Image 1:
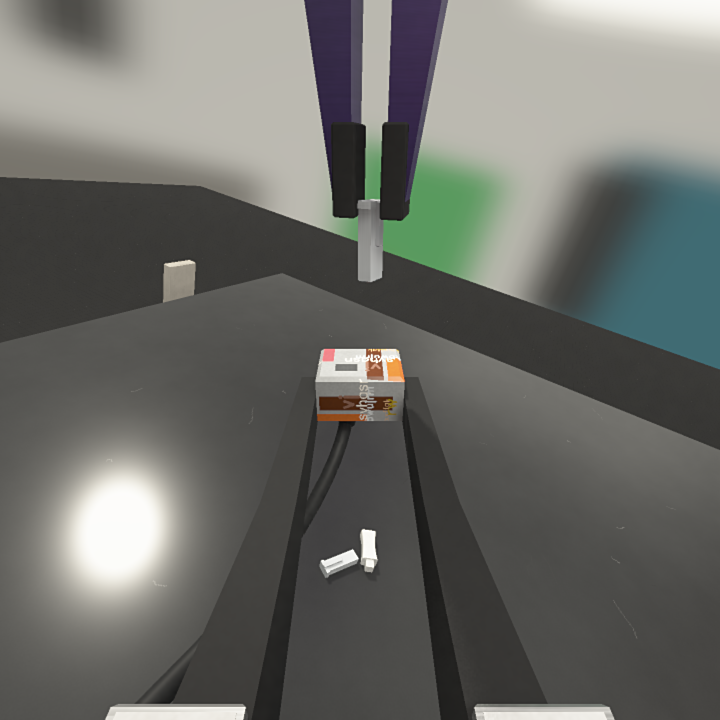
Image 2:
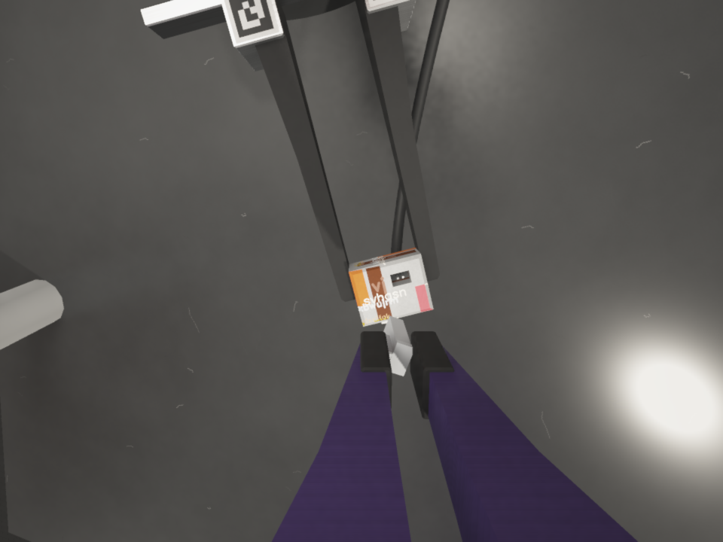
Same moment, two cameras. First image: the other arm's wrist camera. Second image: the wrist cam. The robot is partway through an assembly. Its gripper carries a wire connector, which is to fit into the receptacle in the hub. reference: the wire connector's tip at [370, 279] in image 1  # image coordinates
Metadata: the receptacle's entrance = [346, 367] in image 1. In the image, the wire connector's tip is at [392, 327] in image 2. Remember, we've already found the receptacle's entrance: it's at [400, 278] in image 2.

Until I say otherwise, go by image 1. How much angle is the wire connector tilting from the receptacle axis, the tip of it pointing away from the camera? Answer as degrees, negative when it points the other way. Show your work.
If it were straight, the wire connector would be seen about 74° from end-on
It's seen about 76° from end-on
Its rear end leans 76 - 74 = 2° away from the camera, so its tip points toward the camera
Final answer: -2
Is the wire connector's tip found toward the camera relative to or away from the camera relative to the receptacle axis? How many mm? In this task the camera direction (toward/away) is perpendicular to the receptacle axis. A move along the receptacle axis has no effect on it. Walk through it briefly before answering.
Image 1: tip at [370, 279], receptacle at [346, 367]
Image 2: tip at [392, 327], receptacle at [400, 278]
Let g be the gap along the axis, d the offset away from image 1's camera, and s the offset to the right in image 1
s ≈ 7.7 mm
In image 1 it looks 27.3 mm out along the axis: 0.88 g + 0.47 d - 0.02 s = 27.3
In image 2 it looks 12.8 mm out along the axis: 0.25 g + 0.95 d - 0.19 s = 12.8
Solving: g = 27.0 mm, d = 7.9 mm
Final answer: Away, 7.9 mm
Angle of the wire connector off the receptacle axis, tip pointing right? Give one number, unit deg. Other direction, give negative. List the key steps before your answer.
Tip at [370, 279]
20 mm back along its center line: [371, 211]
If it were straight, that would be at [370, 212]
The difference has a component of 0.2 px right
At about 3.43 px/mm, that's 0.2 / 3.43 = 0.1 mm
Its rear end leans asin(0.1 / 20) = 0° that way
Final answer: 0
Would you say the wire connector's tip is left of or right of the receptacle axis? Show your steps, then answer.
Tip at [370, 279], receptacle at [346, 367]
Gap along the axis ≈ 26.9 mm
Pushed straight in, it lands at [369, 356]
Its miss has a component of 23.0 px right
Scale that way ≈ 2.99 px/mm
Offset = 23.0 / 2.99 = 7.7 mm
Final answer: Right
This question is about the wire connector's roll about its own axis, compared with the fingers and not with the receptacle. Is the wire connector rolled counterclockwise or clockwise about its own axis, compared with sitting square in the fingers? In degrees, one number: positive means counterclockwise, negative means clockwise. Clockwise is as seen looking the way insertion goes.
-19
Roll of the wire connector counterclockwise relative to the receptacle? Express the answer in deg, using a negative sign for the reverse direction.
56
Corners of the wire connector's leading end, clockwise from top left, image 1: [357, 280], [370, 276], [382, 278], [370, 283]
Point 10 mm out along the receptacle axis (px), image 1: [345, 339]
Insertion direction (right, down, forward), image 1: [0.00, 0.89, 0.45]
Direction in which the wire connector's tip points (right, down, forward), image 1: [0.00, 0.90, 0.43]
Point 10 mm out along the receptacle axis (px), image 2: [404, 285]
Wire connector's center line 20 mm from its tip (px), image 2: [399, 354]
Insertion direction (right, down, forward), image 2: [-0.01, -0.21, 0.98]
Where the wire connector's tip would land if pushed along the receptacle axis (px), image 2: [386, 303]
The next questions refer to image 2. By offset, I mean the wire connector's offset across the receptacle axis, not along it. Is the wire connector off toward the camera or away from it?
away
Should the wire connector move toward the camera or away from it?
toward
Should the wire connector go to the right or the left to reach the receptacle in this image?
The right
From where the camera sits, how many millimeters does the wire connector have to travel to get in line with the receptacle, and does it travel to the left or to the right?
8.3 mm, to the right
